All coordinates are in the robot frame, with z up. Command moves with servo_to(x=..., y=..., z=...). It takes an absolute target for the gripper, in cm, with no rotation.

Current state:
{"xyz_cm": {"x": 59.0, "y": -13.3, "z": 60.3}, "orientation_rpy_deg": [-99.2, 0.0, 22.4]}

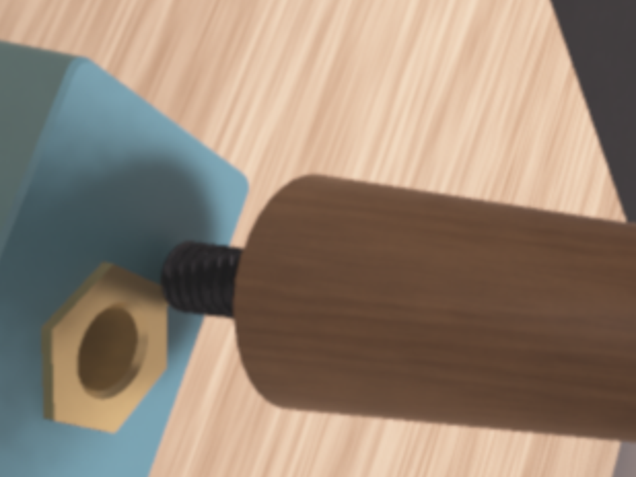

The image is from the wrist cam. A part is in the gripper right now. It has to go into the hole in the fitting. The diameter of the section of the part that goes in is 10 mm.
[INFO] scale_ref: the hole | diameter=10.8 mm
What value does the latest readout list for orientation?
[-99.2, 0.0, 22.4]
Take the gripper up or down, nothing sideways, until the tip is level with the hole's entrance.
servo_to(x=59.0, y=-13.3, z=60.2)
